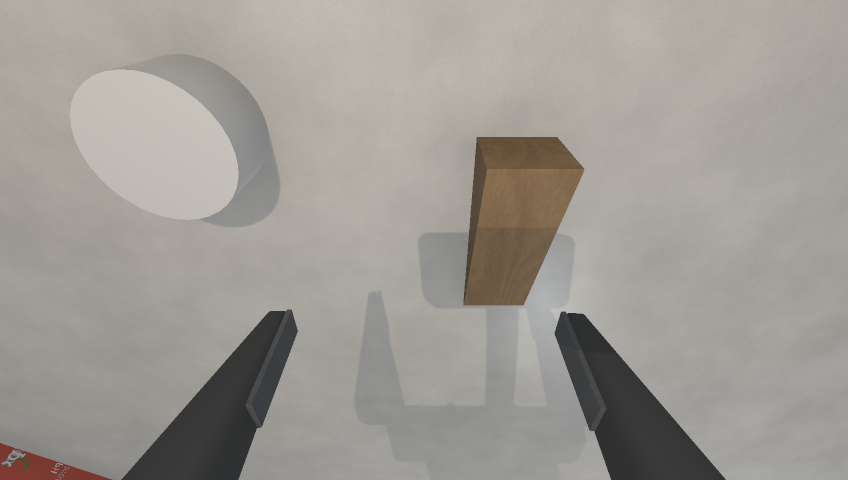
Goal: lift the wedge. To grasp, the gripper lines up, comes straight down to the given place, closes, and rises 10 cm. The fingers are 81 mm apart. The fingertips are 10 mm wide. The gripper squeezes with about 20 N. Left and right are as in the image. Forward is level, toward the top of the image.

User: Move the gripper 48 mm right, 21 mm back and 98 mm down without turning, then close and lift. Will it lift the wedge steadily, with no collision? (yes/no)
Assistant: yes
